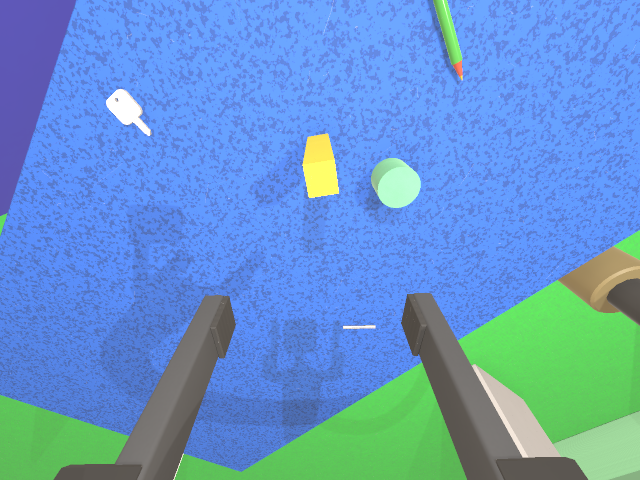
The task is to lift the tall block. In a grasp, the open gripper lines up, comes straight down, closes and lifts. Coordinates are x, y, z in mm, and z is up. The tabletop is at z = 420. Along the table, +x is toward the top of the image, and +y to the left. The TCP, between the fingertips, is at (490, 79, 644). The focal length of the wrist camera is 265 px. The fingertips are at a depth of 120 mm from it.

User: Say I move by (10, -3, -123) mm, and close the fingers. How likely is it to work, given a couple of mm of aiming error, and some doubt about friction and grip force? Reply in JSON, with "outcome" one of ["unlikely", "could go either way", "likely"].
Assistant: {"outcome": "could go either way"}

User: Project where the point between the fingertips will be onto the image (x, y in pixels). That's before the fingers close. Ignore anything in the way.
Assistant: (321, 194)

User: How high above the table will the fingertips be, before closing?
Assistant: 100 mm

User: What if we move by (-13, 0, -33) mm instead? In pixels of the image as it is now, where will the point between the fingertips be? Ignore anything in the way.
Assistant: (318, 285)

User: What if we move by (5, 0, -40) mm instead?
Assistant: (318, 252)

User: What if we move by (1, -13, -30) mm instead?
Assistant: (342, 267)

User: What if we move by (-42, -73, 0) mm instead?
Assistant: (455, 366)

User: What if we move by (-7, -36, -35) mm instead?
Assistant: (380, 273)

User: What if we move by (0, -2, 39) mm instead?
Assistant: (325, 396)

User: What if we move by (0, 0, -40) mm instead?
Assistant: (318, 259)

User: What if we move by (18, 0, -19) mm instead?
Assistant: (318, 252)
